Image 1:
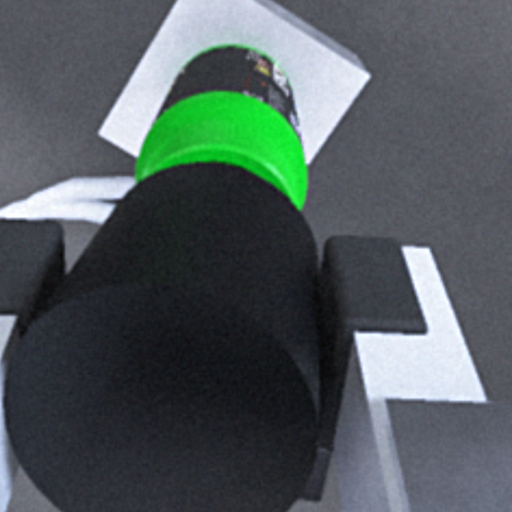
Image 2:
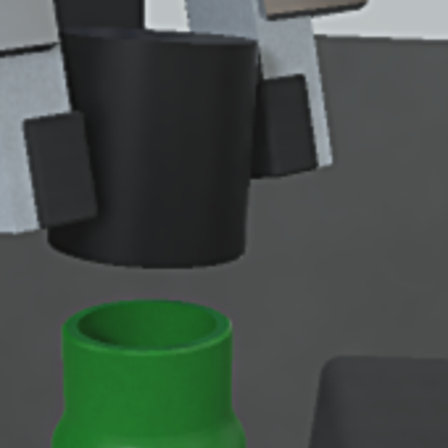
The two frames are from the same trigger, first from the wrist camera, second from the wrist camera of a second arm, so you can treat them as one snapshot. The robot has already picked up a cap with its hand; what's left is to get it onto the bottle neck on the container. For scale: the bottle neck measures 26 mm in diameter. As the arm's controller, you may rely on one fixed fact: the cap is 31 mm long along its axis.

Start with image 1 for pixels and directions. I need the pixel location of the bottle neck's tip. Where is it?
(214, 227)

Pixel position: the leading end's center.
(208, 265)

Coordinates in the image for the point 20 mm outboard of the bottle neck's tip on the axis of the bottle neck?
(204, 295)

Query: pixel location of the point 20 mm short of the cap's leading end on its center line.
(180, 353)

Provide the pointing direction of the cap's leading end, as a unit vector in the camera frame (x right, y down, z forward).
[0.11, -0.30, 0.95]

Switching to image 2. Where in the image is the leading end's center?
(146, 246)

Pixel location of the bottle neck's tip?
(147, 323)

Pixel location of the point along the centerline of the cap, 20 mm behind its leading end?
(153, 113)

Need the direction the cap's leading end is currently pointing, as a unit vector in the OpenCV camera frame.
[-0.05, 0.99, 0.16]

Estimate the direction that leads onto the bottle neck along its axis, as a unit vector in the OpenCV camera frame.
[0.01, 0.98, 0.21]

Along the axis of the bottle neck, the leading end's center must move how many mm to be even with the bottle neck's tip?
12.2 mm

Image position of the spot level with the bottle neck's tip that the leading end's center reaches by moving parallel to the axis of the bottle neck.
(147, 323)

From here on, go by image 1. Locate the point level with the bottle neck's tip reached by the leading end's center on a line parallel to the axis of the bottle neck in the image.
(214, 226)

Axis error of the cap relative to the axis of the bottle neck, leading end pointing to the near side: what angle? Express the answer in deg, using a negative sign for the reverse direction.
+1

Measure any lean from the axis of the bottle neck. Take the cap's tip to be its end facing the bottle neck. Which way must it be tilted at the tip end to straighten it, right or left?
left

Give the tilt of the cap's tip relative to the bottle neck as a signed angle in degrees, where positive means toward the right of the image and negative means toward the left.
+5°
